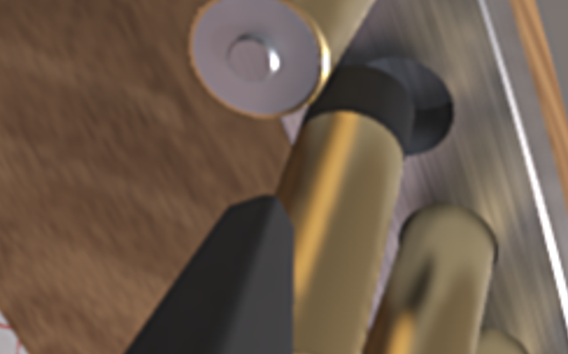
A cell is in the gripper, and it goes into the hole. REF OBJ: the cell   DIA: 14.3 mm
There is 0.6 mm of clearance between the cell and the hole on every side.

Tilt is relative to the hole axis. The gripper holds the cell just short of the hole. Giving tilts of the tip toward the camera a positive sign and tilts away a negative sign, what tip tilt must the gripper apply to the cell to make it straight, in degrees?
-6°
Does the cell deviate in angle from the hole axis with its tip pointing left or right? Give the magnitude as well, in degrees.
Left, 5°
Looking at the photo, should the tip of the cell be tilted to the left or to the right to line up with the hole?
To the right.
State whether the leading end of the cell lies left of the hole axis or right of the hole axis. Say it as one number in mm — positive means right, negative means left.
-4.6
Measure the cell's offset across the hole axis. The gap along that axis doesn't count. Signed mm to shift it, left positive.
-4.6 mm
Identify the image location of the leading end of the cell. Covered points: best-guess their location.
[362, 107]
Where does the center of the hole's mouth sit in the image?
[399, 108]
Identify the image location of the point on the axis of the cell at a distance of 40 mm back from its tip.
[299, 320]
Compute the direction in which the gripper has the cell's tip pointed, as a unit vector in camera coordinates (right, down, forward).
[0.23, -0.75, 0.62]
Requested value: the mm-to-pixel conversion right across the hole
7.2
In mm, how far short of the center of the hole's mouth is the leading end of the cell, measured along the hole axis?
2.8 mm
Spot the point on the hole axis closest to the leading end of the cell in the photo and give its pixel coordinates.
[395, 116]
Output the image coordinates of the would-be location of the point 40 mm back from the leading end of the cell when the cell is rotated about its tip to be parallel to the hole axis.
[276, 282]
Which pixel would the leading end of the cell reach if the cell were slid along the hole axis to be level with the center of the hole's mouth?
[367, 98]
